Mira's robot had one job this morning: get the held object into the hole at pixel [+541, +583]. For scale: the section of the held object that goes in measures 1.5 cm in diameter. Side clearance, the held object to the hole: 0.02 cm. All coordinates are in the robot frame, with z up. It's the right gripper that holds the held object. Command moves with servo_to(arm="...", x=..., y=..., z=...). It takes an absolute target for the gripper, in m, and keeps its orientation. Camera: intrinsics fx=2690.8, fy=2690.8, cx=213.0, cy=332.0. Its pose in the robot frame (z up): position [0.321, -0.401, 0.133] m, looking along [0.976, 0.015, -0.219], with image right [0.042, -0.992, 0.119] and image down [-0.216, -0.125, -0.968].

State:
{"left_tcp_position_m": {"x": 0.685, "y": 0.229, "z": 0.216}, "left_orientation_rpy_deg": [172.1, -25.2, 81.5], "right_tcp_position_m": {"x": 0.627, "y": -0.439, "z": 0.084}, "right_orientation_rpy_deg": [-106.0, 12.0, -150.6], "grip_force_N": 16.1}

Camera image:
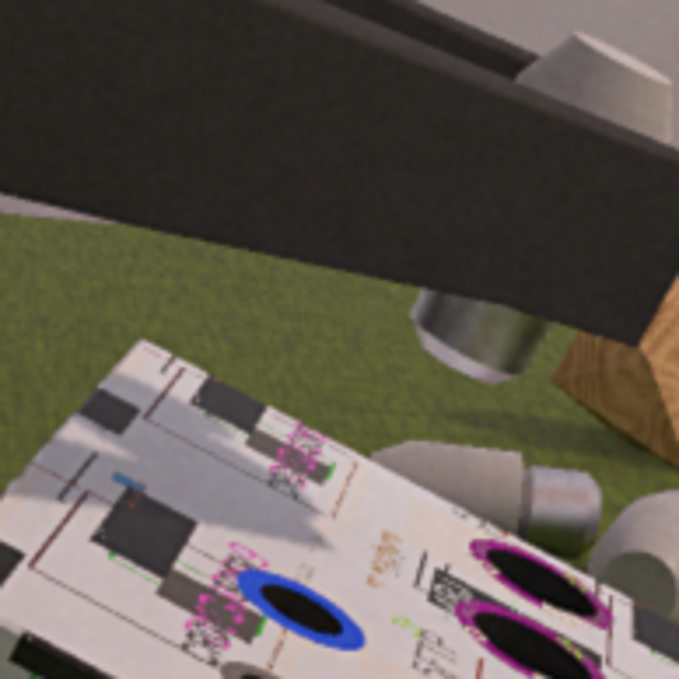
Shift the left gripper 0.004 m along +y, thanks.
servo_to(arm="left", x=0.685, y=0.233, z=0.216)

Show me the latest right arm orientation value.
[-106.0, 12.0, -150.6]
